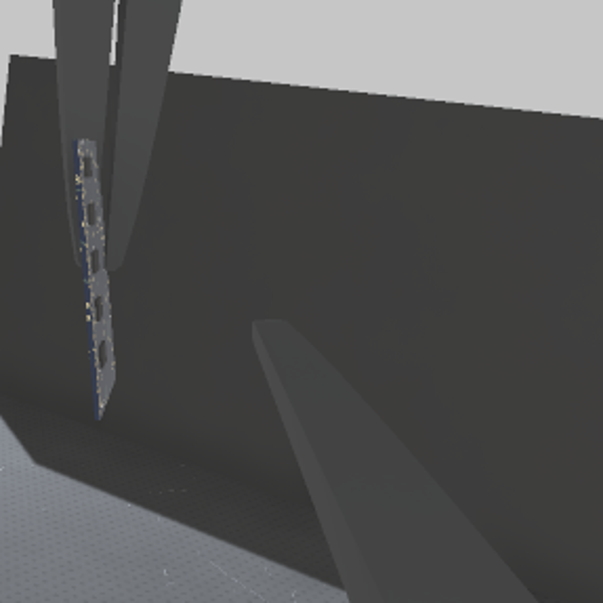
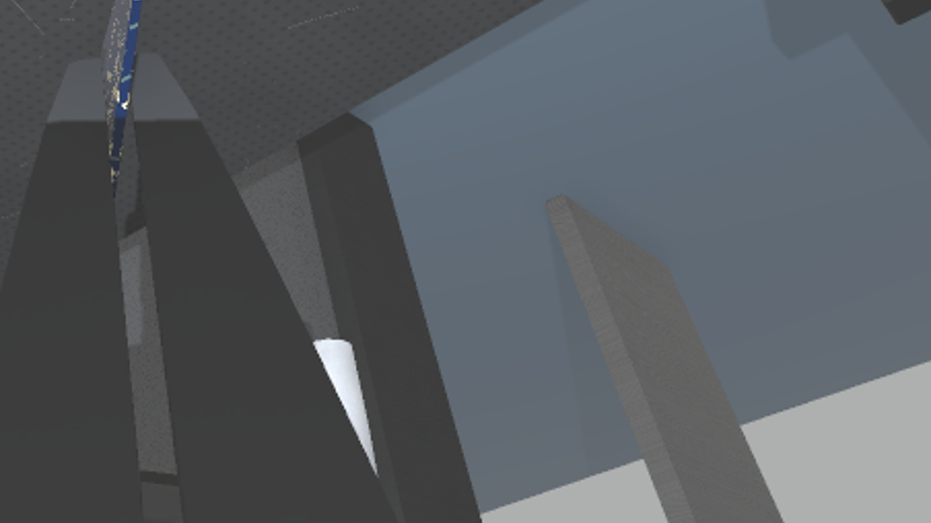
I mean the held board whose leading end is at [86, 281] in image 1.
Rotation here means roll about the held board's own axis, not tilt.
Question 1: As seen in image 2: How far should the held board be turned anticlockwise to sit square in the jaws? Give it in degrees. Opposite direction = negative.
11
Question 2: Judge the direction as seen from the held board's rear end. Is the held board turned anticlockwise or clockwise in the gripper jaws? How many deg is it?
11° clockwise
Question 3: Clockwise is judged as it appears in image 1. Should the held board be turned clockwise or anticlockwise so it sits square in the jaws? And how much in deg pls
11° clockwise
